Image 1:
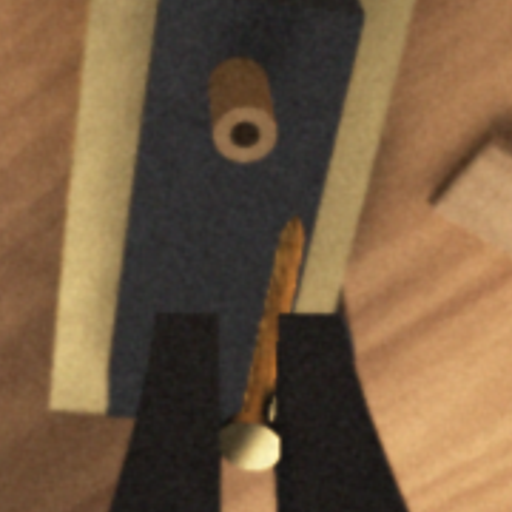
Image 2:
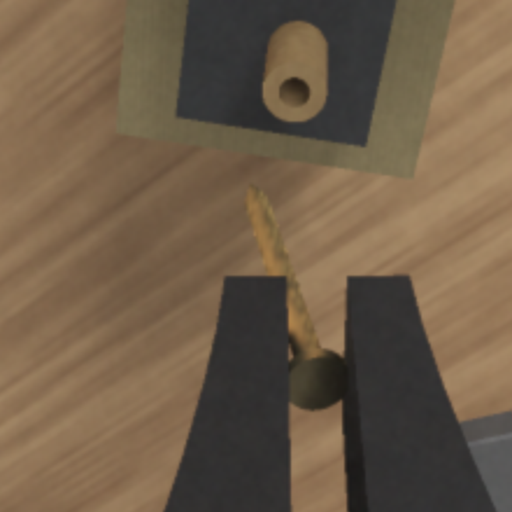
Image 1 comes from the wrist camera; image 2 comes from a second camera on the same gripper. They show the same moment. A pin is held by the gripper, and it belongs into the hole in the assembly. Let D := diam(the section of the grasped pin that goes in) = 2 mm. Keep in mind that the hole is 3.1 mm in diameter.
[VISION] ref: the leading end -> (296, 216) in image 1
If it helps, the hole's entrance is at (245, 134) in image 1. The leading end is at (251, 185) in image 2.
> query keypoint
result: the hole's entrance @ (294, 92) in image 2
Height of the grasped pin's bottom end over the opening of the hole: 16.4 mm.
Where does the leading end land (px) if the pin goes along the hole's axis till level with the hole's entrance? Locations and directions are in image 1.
(278, 122)
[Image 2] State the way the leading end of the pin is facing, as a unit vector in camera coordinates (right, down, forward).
[-0.19, -0.55, 0.81]
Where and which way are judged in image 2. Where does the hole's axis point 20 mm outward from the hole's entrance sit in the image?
(287, 192)
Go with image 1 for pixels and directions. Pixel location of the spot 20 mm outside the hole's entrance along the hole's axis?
(261, 255)
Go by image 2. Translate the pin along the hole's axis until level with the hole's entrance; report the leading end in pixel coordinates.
(261, 105)
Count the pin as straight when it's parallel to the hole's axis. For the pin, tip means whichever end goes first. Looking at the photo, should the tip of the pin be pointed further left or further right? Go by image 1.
It should be pointed further left.
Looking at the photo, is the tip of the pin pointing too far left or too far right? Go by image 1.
It's pointing too far right.
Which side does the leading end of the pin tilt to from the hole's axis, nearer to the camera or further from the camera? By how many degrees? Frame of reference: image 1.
further, 2°
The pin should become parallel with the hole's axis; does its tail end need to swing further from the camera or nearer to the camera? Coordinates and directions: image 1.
further
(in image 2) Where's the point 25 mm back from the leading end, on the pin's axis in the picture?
(308, 354)
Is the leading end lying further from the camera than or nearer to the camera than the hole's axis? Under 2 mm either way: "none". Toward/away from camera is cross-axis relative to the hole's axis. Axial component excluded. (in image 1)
none
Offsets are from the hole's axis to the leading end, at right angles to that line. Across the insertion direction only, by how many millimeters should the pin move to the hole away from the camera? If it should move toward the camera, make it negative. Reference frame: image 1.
+1 mm
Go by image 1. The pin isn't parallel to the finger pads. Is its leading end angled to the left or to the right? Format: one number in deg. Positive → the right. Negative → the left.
10
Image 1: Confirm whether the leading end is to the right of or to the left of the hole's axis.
right
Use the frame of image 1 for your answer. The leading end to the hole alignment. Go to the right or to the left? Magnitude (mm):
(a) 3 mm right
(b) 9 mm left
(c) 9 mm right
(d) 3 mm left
d
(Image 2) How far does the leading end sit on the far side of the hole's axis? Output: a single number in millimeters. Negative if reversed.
2
